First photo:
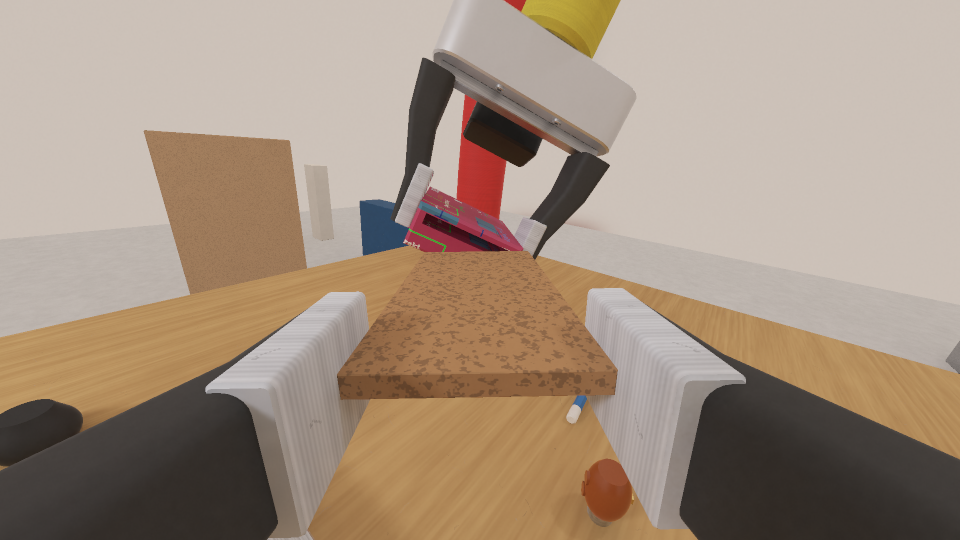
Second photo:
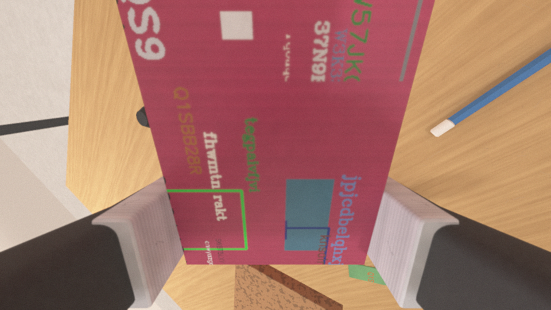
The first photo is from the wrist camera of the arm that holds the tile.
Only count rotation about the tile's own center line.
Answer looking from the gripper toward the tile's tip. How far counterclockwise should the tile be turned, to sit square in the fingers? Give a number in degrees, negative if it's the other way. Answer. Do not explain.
0
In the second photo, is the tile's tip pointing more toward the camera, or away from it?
toward
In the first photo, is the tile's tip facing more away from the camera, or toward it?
away
